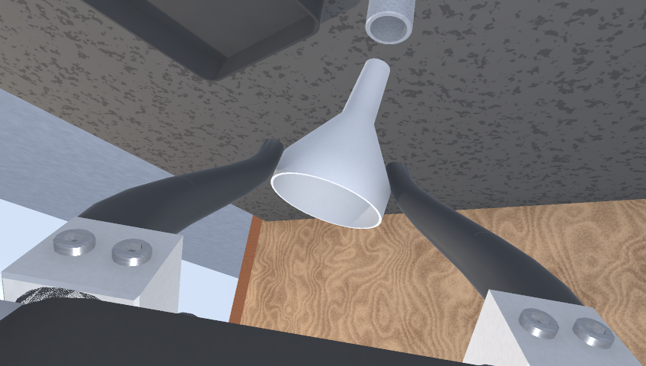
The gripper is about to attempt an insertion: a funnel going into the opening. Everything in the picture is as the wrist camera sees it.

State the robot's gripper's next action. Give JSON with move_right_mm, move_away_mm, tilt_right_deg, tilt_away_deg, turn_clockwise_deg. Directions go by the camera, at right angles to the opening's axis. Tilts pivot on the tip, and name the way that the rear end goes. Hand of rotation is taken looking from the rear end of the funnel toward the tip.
{"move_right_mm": 2.1, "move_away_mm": -10.3, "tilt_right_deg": 11, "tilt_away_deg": 2, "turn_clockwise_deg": 0}
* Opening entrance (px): (388, 29)
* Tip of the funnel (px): (377, 67)
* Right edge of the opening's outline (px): (407, 31)
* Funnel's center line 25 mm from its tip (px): (355, 123)
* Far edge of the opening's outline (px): (386, 41)
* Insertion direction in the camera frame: [0.16, -0.92, 0.37]
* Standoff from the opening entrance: 9 mm
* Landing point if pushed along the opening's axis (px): (380, 48)
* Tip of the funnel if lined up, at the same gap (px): (385, 49)
